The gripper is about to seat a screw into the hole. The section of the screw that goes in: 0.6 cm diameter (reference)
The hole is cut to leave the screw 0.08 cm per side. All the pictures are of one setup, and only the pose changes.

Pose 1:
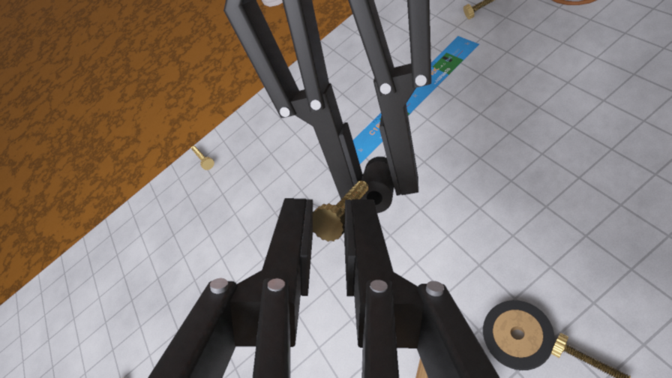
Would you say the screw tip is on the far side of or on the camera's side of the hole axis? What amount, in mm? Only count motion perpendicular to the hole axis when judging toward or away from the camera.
5.9 mm to the camera's side

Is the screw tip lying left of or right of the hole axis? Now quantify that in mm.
6.7 mm left

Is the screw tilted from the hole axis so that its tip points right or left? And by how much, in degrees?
14 degrees right

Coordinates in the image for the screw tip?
x=362, y=186

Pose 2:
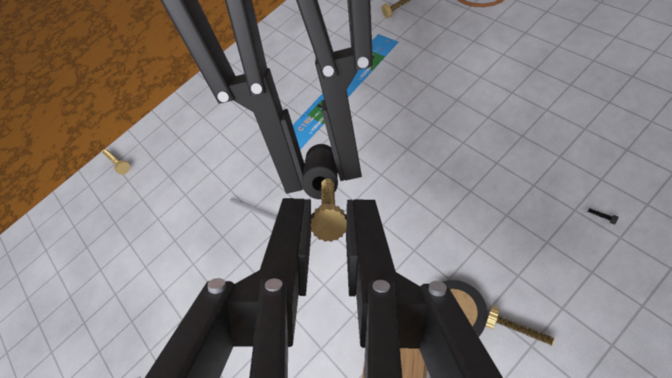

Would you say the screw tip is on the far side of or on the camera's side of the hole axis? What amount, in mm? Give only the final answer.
0.0 mm

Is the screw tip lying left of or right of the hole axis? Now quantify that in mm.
3.6 mm right

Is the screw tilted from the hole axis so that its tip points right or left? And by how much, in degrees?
1 degree left

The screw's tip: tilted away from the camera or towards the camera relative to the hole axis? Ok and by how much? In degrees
0 degrees

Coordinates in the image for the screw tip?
x=327, y=184

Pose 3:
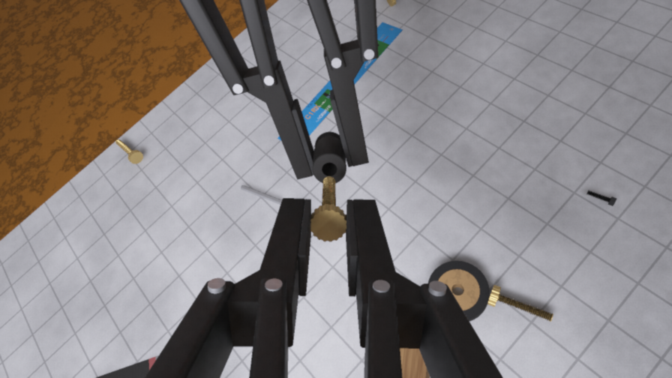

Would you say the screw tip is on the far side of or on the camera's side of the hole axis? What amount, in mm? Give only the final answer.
0.0 mm

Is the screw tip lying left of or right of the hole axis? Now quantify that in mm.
0.0 mm

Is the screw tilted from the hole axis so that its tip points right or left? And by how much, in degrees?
0 degrees

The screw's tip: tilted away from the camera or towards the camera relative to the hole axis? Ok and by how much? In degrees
0 degrees

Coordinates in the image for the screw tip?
x=329, y=181

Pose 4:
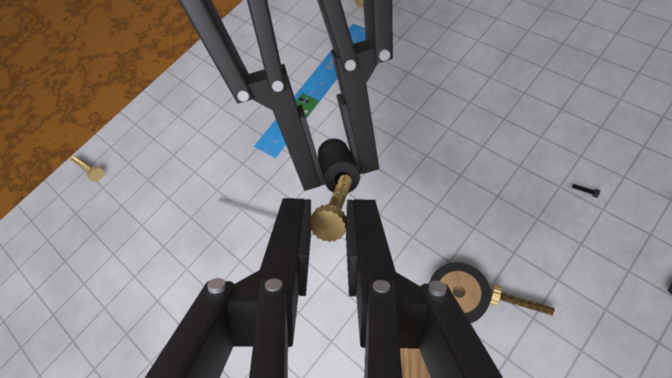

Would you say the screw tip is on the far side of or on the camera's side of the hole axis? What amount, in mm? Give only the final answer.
0.5 mm to the far side

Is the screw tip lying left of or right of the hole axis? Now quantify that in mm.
1.2 mm right

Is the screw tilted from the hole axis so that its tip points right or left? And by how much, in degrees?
19 degrees right

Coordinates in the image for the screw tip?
x=345, y=180

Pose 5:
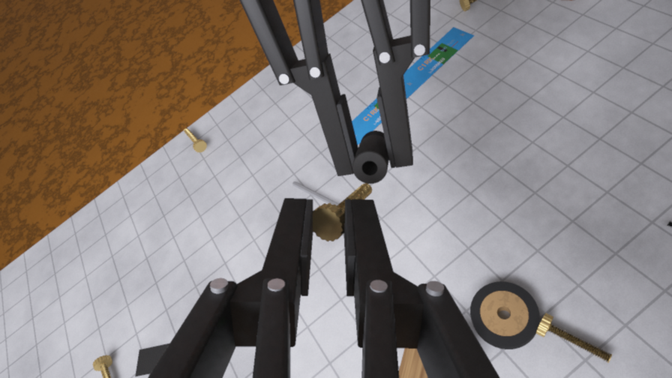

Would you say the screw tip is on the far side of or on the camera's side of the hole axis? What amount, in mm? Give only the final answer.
5.3 mm to the far side

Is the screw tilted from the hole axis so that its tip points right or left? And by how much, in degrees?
17 degrees right

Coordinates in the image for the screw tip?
x=366, y=188

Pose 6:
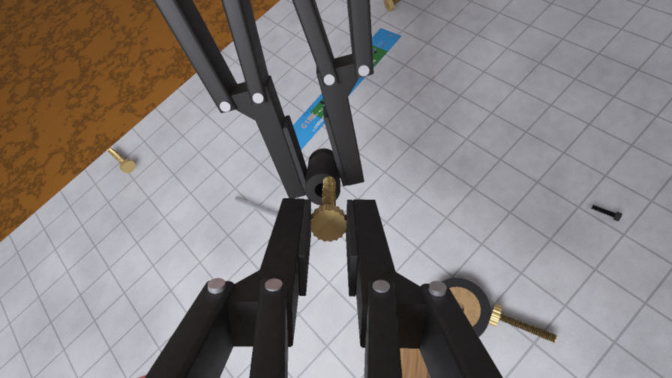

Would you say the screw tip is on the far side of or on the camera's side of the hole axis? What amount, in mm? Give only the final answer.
4.6 mm to the camera's side

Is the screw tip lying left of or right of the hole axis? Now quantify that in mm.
3.0 mm right

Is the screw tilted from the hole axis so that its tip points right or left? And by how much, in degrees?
0 degrees

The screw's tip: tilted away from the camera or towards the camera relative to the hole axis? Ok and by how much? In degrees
0 degrees

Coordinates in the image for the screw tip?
x=329, y=181

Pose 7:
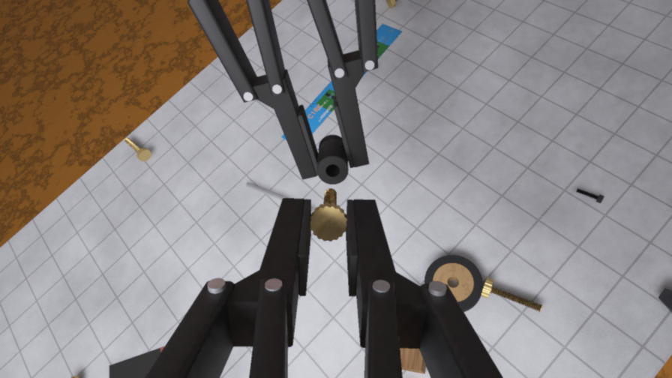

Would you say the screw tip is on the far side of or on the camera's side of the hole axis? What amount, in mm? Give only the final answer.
1.7 mm to the camera's side

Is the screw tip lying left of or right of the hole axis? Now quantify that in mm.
1.0 mm left

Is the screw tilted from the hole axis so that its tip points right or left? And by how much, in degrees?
1 degree right

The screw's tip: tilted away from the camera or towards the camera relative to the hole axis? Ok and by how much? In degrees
11 degrees away

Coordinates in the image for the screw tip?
x=330, y=193

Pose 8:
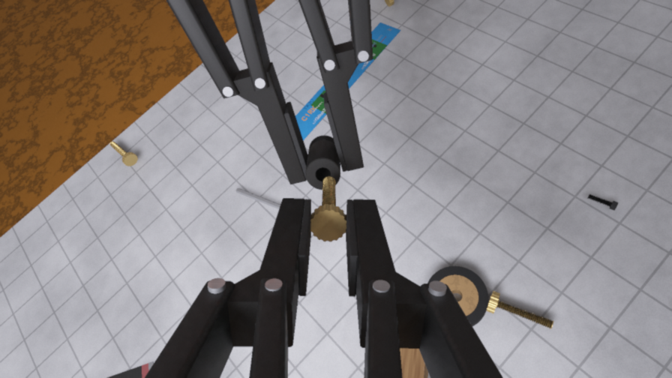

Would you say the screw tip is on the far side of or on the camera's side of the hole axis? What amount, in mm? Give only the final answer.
0.2 mm to the far side

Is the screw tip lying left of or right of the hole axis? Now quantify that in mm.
3.0 mm right

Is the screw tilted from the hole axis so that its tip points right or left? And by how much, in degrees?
0 degrees

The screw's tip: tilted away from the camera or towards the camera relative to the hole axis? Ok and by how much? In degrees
0 degrees

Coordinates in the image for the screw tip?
x=329, y=181
